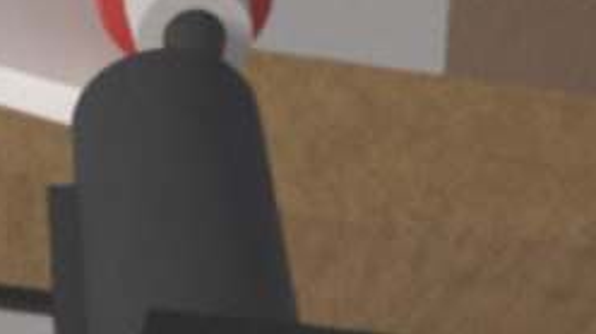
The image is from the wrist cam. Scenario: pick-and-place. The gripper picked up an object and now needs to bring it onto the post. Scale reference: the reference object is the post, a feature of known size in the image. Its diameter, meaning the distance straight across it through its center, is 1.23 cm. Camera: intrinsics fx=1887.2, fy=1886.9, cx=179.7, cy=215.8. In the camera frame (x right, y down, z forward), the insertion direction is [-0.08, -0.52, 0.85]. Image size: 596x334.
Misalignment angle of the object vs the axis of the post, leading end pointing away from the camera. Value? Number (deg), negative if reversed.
-9

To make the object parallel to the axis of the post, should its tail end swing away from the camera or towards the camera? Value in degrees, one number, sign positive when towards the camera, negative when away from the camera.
9

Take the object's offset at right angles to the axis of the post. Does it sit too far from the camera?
No.

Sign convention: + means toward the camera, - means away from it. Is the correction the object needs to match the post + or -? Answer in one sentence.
The correction is -.

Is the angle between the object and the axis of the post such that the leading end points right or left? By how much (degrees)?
right, 1°

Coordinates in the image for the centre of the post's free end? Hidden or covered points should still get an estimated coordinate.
[200, 67]

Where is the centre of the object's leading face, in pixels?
[165, 122]

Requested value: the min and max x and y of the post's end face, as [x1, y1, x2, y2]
[180, 49, 220, 85]

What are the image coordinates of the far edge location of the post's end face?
[203, 84]
